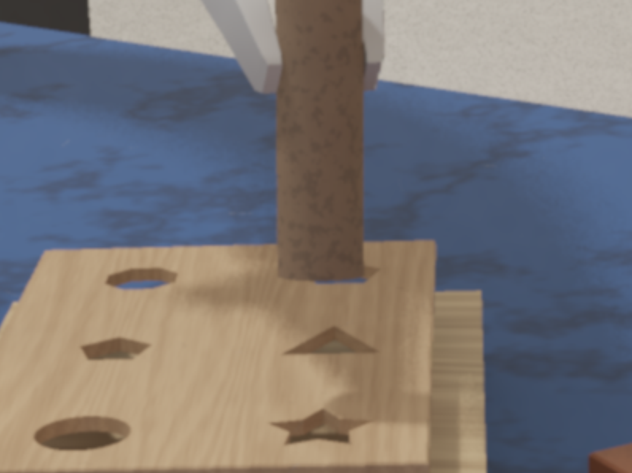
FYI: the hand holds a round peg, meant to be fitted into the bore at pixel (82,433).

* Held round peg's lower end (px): (320, 275)
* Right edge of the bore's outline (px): (131, 430)
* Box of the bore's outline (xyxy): [33, 415, 131, 451]
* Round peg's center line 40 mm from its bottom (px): (319, 44)
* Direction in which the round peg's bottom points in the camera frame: [0.01, 0.98, 0.19]
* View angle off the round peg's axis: 82 degrees
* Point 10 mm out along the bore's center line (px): (78, 378)
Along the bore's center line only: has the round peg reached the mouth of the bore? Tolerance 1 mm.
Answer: No
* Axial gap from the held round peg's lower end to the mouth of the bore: 22.4 mm
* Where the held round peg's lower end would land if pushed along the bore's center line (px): (326, 395)
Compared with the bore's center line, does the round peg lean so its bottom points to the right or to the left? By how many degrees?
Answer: Left, 3 degrees
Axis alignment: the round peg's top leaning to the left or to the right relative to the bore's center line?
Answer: Right
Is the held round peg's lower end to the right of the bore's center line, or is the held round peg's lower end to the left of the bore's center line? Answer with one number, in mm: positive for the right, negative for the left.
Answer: 42.9
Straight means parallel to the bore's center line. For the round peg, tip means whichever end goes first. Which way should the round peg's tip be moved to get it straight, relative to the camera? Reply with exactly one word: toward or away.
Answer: away
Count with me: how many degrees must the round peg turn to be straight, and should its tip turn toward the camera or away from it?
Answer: 10 degrees, away from the camera.
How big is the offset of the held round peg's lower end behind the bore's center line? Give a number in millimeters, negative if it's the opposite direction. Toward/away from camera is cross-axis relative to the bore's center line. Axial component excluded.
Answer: 11.2
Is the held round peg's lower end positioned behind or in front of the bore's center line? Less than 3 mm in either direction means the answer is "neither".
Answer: Behind
